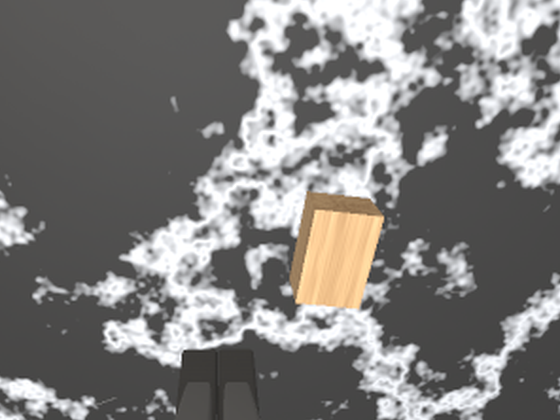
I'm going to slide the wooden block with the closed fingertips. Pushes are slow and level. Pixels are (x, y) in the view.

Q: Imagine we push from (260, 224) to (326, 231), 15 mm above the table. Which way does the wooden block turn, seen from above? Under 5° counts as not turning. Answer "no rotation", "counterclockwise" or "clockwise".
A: clockwise

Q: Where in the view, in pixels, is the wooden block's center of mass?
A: (332, 250)

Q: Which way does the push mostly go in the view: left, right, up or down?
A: right
